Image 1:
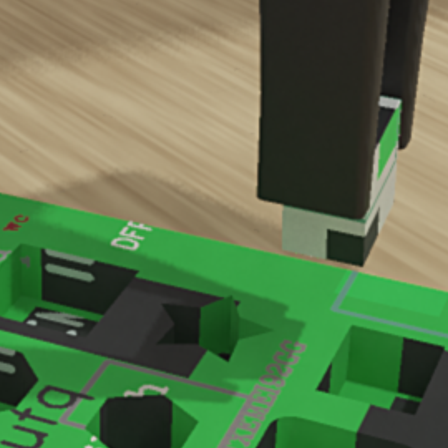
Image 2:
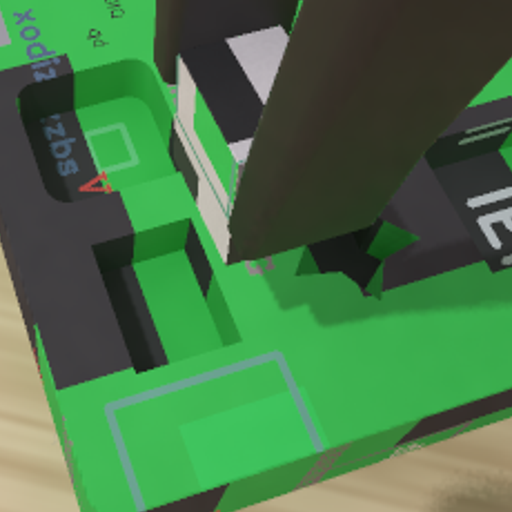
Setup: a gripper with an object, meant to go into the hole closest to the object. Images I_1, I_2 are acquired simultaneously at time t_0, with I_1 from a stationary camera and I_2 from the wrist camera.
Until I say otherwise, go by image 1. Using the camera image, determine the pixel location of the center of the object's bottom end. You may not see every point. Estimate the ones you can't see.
(338,226)
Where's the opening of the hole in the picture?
(381,368)
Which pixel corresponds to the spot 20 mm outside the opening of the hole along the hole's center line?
(390,290)
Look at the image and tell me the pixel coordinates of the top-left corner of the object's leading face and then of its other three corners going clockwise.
(316,186), (393,202), (362,268), (281,250)
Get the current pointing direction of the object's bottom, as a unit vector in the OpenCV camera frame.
[0.05, 0.82, 0.57]
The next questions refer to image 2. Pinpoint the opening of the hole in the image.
(164,292)
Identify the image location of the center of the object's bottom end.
(246,196)
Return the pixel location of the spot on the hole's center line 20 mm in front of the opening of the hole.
(172,248)
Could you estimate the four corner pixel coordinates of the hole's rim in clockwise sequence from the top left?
(90,245), (190,217), (242,341), (136,374)
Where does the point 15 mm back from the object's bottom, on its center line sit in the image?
(254,140)
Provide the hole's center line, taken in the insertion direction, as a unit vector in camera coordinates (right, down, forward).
[0.00, 0.52, 0.85]
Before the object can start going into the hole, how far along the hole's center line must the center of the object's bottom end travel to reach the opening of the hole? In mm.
33 mm
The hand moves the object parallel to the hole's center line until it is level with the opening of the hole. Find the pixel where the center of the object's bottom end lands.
(223,275)
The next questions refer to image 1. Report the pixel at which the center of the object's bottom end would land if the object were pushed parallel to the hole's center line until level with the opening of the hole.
(327,354)
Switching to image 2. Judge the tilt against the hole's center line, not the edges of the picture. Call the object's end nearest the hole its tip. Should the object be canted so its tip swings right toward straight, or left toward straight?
Left
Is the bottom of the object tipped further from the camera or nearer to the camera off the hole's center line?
Nearer
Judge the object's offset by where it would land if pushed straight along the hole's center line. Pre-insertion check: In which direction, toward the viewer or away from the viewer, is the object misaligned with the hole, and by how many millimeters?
Away from the viewer, 7 mm
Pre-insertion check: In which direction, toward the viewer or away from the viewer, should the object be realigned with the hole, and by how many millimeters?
Toward the viewer, 7 mm
